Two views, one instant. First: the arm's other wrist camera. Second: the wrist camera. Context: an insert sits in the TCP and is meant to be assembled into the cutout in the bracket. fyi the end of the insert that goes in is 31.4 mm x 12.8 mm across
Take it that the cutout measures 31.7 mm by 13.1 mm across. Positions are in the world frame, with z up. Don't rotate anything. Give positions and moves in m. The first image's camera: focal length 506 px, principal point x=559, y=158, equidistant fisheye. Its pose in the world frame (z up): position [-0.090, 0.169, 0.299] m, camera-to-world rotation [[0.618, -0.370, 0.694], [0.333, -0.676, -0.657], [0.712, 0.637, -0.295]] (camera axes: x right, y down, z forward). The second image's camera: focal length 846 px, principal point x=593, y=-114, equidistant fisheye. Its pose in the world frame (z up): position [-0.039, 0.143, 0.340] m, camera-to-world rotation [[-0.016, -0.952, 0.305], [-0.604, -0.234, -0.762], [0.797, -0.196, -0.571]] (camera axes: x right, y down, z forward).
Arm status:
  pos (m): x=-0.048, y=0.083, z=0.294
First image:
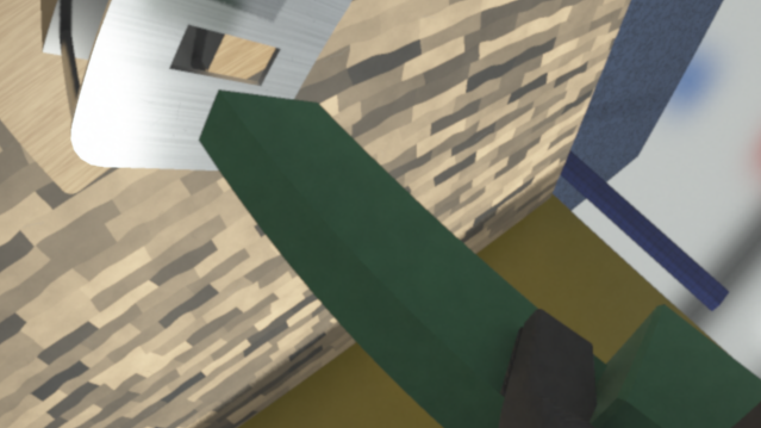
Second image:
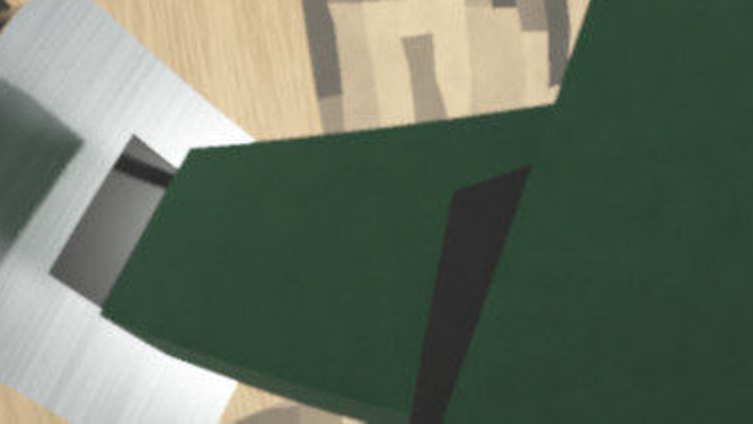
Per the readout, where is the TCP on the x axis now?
-0.048 m
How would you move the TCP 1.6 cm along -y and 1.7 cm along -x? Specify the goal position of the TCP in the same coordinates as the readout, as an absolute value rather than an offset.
x=-0.065, y=0.067, z=0.294
